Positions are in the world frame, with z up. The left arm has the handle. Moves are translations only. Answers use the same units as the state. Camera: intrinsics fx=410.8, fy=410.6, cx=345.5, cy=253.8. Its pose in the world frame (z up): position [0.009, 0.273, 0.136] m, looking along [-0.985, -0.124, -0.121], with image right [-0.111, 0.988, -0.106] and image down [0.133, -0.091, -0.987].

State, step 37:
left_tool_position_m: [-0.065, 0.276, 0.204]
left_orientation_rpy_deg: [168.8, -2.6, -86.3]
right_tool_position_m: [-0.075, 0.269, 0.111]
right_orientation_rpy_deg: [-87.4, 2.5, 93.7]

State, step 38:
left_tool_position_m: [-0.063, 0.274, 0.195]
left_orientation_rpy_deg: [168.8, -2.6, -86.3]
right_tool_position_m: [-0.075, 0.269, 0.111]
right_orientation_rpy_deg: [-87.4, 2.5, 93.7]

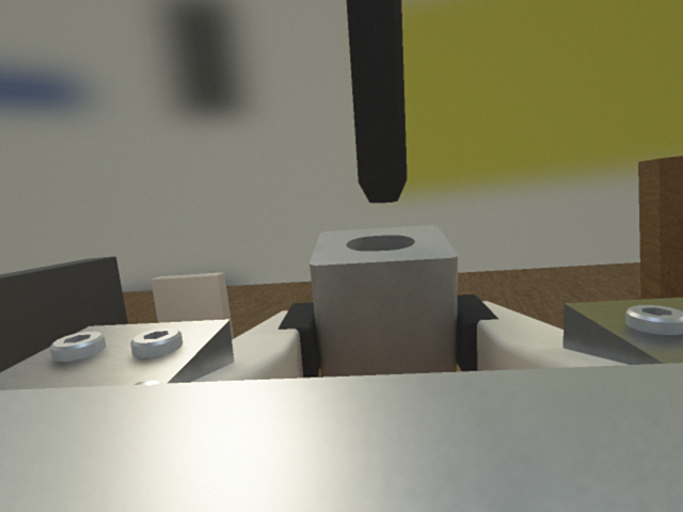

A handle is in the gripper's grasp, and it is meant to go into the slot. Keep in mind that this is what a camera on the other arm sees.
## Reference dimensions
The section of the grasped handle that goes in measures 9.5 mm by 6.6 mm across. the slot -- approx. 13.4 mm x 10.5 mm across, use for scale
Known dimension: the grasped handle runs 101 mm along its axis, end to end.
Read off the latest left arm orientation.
[168.8, -2.6, -86.3]

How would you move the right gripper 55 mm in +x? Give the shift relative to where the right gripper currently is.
[0.055, 0.000, 0.000]

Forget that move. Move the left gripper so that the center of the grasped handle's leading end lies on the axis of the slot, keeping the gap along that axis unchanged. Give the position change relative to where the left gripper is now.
[0.003, -0.001, 0.000]
